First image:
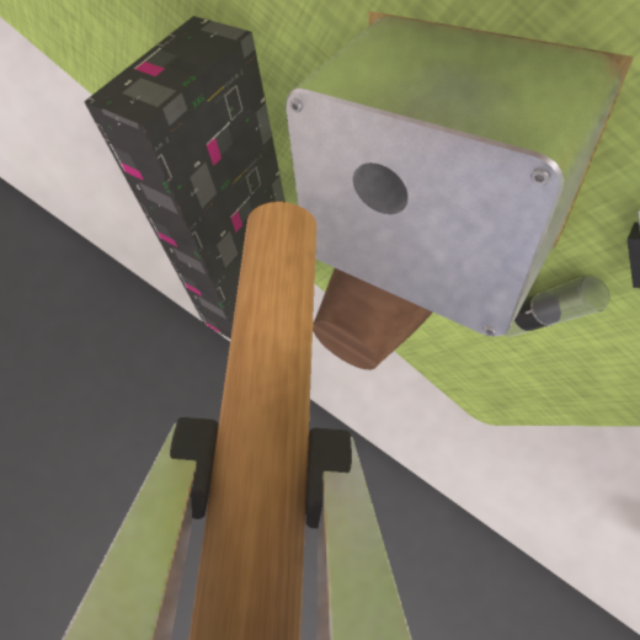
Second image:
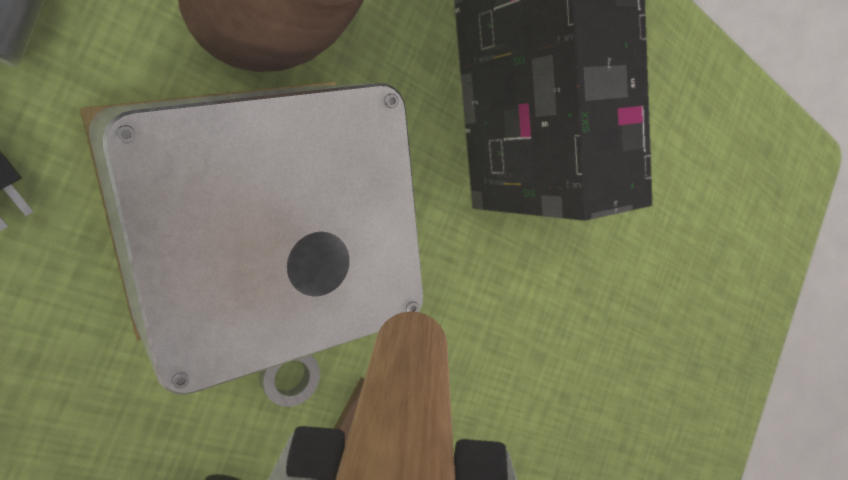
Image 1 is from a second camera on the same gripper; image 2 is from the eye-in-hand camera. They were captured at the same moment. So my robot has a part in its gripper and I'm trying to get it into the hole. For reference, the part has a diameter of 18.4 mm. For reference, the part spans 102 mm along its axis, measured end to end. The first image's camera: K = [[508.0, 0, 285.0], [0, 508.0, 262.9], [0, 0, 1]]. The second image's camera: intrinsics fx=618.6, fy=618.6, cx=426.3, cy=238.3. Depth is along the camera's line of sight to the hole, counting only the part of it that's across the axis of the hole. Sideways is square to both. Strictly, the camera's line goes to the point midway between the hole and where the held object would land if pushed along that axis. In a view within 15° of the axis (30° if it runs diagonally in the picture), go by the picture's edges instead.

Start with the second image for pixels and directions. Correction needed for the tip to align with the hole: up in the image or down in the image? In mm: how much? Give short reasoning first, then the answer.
Tip at [411, 346], hole at [319, 264]
Gap along the axis ≈ 39.7 mm
Pushed straight in, it lands at [347, 302]
Its miss has a component of 43.1 px down in the image
Scale that way ≈ 3.15 px/mm
Offset = 43.1 / 3.15 = 13.7 mm
Answer: Up, 13.7 mm
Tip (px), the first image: [282, 225]
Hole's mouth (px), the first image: [379, 189]
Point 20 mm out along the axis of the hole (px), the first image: [346, 228]
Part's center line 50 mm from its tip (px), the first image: [265, 411]
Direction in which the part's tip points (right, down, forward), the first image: [0.07, -0.82, 0.57]
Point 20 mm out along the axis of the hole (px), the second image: [346, 281]
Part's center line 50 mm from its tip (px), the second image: [400, 442]
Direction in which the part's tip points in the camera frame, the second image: [0.01, -0.17, 0.99]
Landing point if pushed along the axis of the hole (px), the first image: [359, 145]
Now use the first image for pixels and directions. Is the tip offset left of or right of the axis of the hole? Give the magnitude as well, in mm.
Left, 14.0 mm
